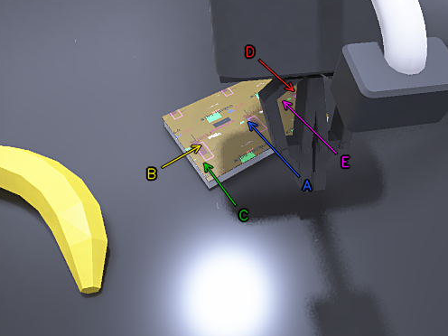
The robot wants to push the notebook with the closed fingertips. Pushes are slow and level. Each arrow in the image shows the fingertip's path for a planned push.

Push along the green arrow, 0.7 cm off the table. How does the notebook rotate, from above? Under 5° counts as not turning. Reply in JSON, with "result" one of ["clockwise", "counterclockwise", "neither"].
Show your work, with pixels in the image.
The push goes from [235, 205] to [204, 163].
In the image, it goes mostly up.
The center of mass is at [246, 120].
The push's line passes left of the center of mass.
Pushing up, left of the center of mass, turns it clockwise.
Answer: {"result": "clockwise"}
